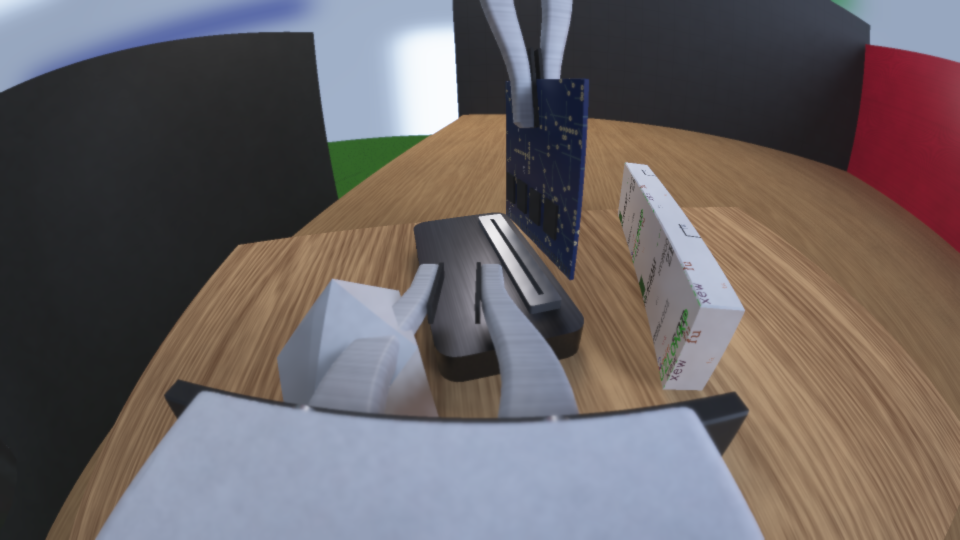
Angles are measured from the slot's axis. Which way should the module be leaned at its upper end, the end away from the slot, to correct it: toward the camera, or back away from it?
Toward the camera

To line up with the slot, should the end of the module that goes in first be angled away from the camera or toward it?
away

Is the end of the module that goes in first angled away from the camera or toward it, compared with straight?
toward

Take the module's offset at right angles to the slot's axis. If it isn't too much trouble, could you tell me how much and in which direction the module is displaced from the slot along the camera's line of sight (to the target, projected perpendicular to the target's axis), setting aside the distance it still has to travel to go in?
1.5 mm toward the camera

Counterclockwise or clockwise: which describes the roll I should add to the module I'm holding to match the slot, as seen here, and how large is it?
Clockwise, 2°.

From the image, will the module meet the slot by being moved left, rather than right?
Yes

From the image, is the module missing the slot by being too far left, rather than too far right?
No
